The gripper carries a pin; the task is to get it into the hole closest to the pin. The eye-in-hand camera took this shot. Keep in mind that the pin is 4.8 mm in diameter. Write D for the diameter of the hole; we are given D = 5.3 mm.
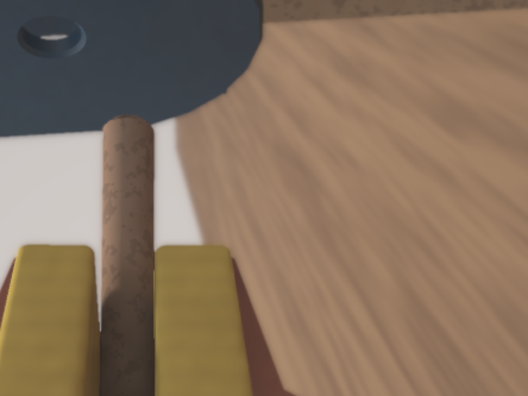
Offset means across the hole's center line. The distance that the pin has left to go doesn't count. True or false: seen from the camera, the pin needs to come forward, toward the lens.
True

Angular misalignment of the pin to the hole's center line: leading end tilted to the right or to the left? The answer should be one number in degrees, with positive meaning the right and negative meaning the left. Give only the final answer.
5.1

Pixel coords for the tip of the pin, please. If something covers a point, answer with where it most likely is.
[128, 123]

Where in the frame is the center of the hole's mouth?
[52, 38]

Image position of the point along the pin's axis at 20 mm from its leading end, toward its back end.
[127, 335]

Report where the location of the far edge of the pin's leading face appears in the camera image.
[128, 132]

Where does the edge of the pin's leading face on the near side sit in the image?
[128, 114]

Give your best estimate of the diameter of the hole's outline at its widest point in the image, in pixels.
60 px

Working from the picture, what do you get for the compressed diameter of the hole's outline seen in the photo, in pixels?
37 px

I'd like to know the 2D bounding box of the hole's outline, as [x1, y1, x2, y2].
[21, 19, 81, 56]

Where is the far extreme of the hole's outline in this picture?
[54, 56]

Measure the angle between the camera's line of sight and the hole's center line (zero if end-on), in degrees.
55.6 deg

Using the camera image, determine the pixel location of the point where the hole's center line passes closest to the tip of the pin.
[57, 108]

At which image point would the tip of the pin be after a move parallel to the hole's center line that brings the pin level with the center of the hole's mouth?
[122, 56]

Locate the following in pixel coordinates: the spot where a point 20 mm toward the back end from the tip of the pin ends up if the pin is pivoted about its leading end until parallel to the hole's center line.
[147, 334]

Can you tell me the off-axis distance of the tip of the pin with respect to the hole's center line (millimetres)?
7 mm

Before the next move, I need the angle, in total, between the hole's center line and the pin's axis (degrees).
5.1 deg
